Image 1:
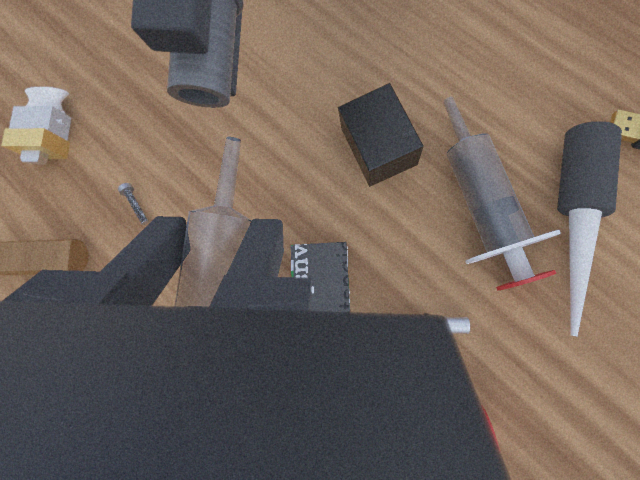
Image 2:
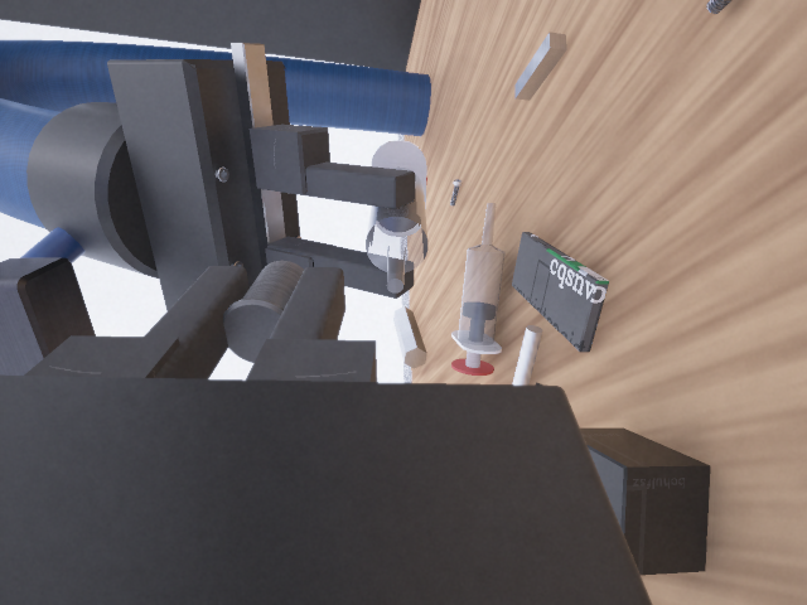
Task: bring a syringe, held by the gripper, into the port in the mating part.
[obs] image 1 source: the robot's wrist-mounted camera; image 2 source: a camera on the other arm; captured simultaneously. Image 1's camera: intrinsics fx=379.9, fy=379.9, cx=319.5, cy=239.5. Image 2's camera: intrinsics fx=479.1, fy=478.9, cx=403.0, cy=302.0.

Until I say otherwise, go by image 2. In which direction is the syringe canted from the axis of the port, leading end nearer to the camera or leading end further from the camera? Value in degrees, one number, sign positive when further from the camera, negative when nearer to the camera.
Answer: 3
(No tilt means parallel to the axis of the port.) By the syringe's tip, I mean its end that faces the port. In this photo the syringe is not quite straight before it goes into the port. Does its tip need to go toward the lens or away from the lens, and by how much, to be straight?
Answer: Toward the lens, 3°
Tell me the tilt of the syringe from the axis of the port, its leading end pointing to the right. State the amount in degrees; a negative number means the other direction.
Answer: 3
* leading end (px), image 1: (233, 139)
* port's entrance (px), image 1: (199, 97)
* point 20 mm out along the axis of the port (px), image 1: (192, 180)
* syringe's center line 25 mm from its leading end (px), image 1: (221, 216)
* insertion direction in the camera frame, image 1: [0.07, -1.00, 0.00]
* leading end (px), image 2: (395, 286)
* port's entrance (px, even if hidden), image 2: (285, 284)
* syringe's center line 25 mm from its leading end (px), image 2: (396, 245)
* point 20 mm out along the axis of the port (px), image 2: (301, 255)
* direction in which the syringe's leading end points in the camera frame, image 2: [-0.01, 0.54, -0.84]
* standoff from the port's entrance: 2.0 mm
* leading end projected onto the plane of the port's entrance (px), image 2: (394, 289)
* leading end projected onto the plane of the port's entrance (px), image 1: (234, 132)
